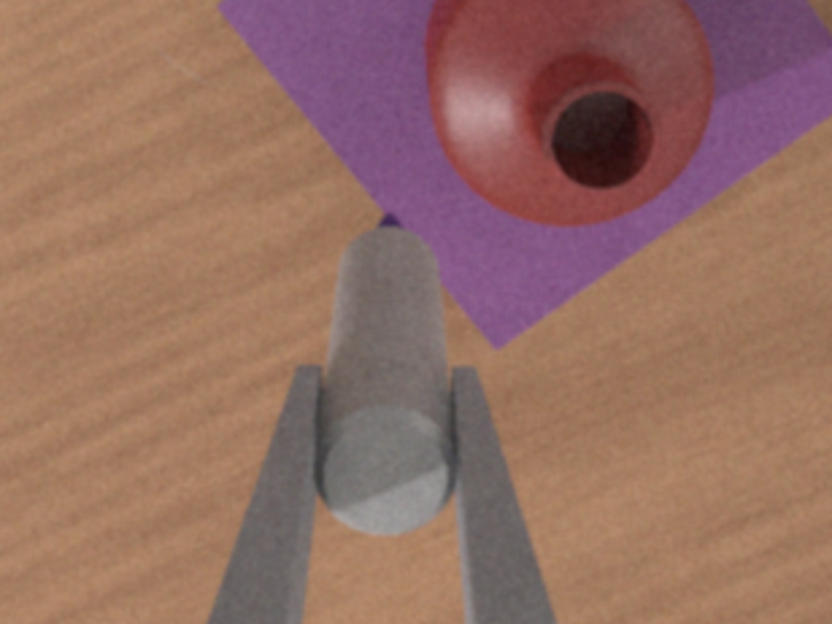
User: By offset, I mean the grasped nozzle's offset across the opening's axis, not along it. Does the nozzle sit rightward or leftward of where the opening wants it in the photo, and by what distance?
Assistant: Leftward, 33.8 mm
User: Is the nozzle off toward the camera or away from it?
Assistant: away
